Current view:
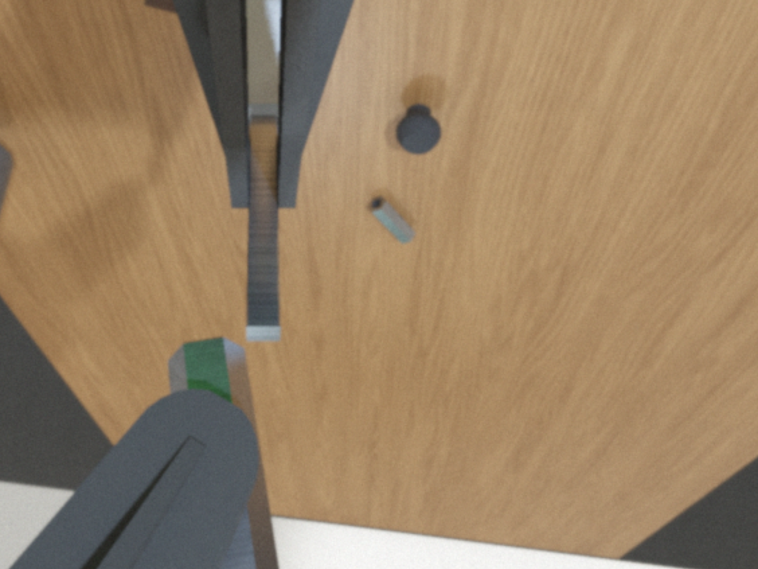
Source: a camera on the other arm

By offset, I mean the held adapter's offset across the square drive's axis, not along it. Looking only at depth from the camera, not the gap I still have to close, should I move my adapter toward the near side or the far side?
Toward the near side.

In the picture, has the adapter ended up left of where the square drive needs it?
Yes

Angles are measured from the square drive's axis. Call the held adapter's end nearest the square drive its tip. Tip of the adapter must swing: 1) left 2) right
2

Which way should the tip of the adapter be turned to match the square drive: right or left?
Right
